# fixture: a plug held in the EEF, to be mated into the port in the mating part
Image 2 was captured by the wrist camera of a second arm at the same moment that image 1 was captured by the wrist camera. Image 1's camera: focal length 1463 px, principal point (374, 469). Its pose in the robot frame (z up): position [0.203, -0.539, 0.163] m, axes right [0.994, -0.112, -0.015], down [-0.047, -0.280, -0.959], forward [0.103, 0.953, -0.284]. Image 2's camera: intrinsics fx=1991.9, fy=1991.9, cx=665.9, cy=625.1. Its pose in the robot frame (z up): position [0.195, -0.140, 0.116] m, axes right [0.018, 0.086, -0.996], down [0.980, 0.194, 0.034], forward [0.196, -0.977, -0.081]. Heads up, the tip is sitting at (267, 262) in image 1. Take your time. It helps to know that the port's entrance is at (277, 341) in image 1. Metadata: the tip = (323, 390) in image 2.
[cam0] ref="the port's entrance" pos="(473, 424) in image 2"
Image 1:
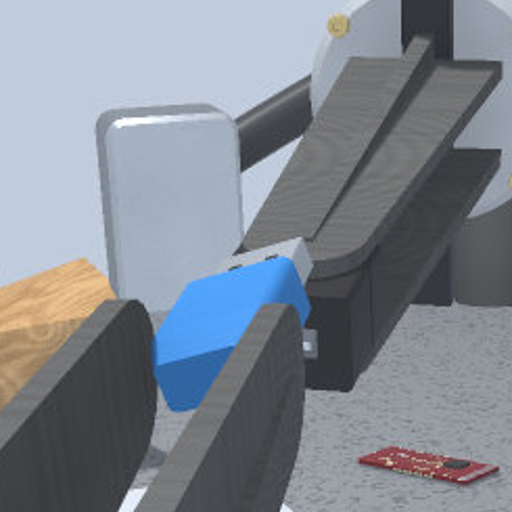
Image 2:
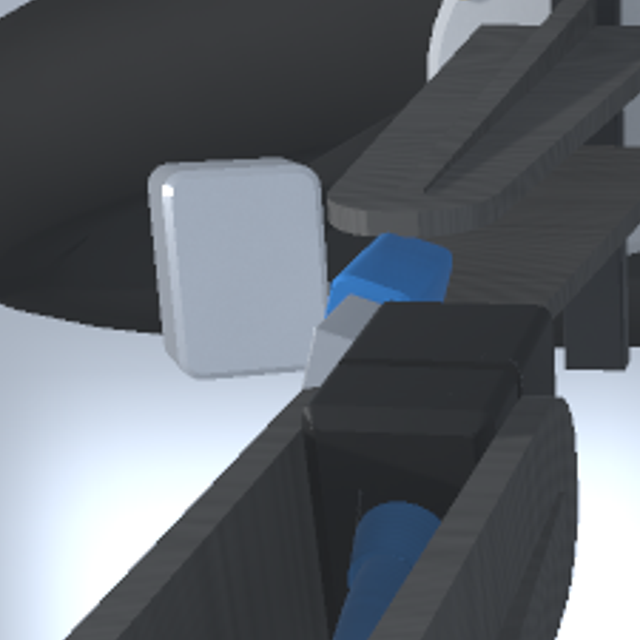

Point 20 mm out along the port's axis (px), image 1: (240, 401)
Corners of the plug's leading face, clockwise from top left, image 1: (221, 258), (302, 235), (314, 266), (233, 288)
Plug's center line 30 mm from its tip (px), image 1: (216, 358)
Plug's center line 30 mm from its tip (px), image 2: (403, 301)
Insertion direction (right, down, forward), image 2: [-0.15, 0.50, -0.85]
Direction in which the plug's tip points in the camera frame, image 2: [-0.15, 0.44, -0.89]
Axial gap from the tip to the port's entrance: 15.0 mm
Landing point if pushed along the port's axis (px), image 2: (275, 455)
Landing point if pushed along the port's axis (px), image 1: (295, 223)
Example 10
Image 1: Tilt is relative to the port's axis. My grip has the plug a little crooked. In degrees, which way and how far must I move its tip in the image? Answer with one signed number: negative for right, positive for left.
-4°
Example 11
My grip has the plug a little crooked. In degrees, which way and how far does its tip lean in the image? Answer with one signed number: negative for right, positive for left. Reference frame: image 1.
4°
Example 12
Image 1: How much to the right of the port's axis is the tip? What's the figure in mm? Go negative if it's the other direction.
3.4
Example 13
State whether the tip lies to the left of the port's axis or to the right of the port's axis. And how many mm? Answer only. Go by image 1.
Right, 3.4 mm
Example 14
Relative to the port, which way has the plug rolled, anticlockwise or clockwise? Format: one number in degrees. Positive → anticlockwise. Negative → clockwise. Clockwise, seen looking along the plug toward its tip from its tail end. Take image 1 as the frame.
17
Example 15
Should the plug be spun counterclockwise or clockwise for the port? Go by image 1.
Clockwise
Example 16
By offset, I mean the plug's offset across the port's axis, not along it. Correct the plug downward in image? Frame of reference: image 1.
Yes
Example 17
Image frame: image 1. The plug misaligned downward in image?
No
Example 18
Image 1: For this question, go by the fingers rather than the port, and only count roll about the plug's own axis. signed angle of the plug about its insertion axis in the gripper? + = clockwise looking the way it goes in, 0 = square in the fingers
-17°
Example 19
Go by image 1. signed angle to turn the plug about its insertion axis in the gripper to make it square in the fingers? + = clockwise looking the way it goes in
+17°
